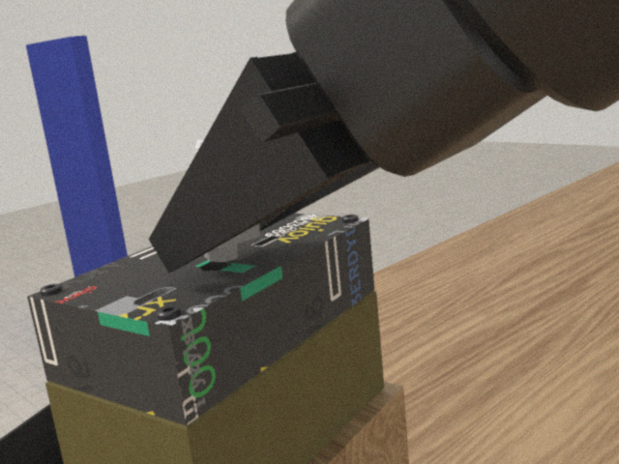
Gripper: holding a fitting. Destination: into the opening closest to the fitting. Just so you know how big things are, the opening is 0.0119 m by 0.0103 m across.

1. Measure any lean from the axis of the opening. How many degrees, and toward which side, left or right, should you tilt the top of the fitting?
7 degrees, left
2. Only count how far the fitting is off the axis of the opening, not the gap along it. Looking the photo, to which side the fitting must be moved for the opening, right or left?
Left
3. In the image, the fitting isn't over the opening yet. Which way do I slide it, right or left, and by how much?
Left, 2.3 mm
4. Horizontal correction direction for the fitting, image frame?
left
